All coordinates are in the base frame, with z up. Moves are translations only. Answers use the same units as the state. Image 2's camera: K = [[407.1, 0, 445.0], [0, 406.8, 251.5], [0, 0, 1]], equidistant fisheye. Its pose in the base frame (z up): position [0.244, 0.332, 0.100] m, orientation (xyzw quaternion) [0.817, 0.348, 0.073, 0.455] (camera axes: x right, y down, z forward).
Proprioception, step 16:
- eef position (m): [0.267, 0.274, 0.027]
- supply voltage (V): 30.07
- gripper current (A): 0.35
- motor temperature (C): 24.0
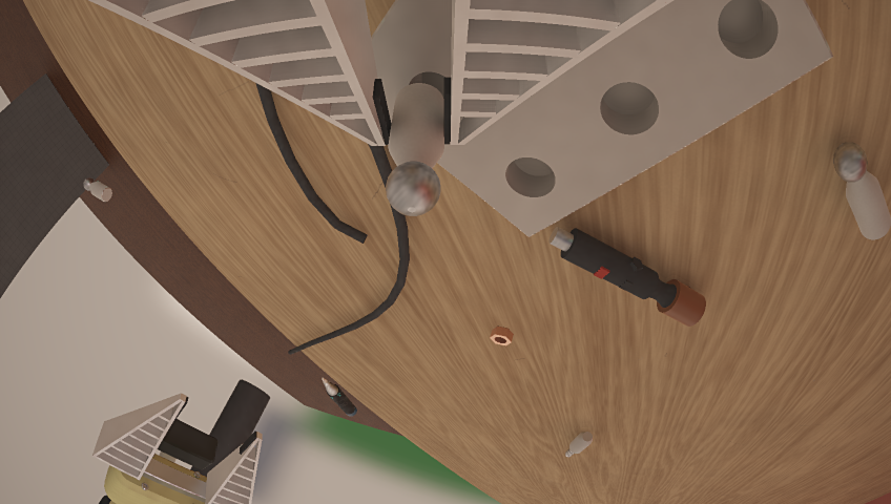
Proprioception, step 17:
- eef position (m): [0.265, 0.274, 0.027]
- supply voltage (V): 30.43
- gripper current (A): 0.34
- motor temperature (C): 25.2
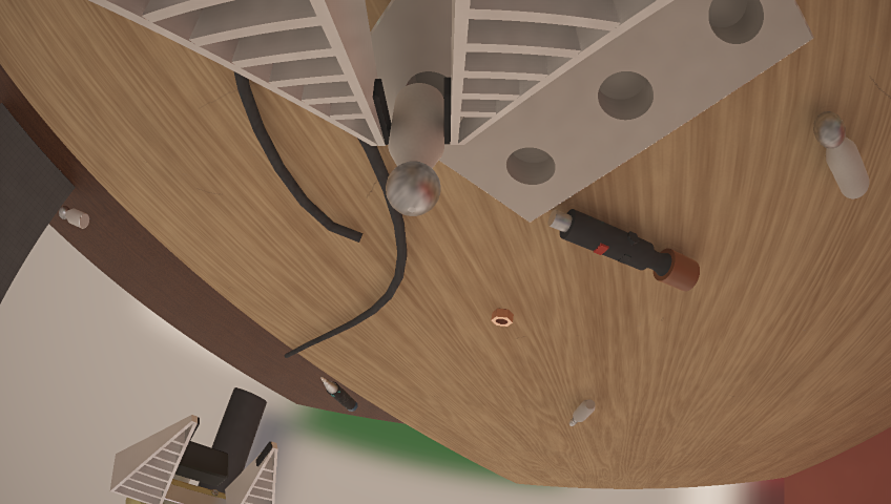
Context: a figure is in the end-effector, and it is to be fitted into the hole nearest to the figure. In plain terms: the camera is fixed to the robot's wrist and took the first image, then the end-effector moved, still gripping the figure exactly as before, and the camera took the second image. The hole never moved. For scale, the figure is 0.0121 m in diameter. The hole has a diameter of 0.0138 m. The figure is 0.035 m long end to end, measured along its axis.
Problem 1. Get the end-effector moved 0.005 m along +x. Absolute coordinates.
[0.270, 0.274, 0.027]

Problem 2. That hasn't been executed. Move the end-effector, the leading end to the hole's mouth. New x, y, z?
[0.267, 0.276, 0.024]

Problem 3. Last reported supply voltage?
30.43 V
